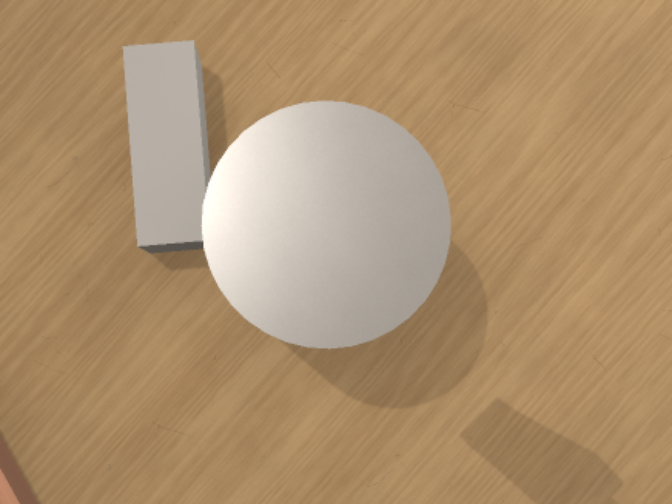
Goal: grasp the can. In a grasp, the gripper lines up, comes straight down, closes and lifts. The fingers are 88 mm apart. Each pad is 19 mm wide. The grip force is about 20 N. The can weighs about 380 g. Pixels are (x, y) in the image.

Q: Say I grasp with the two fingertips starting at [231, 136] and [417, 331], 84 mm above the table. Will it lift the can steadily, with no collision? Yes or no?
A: Yes
